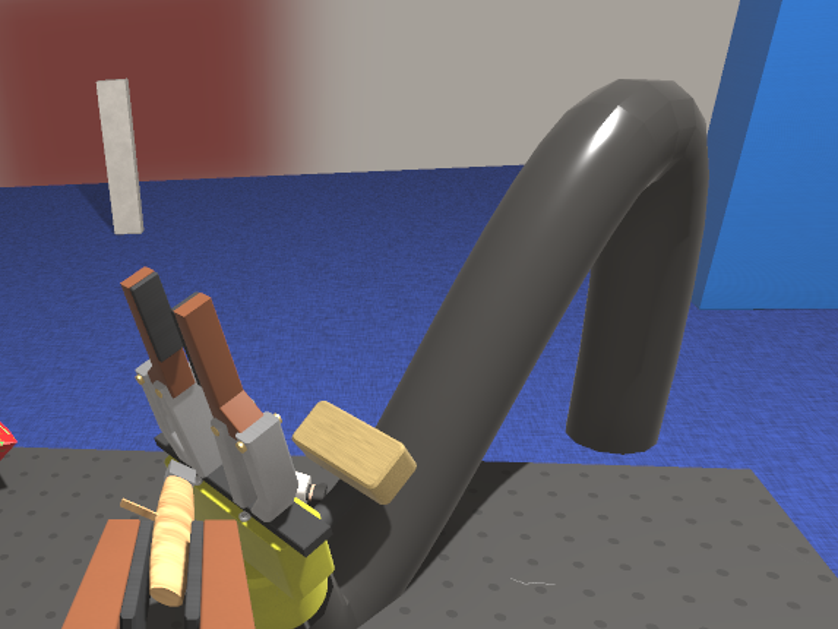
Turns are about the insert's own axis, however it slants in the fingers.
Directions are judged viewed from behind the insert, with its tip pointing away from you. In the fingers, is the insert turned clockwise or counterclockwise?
clockwise
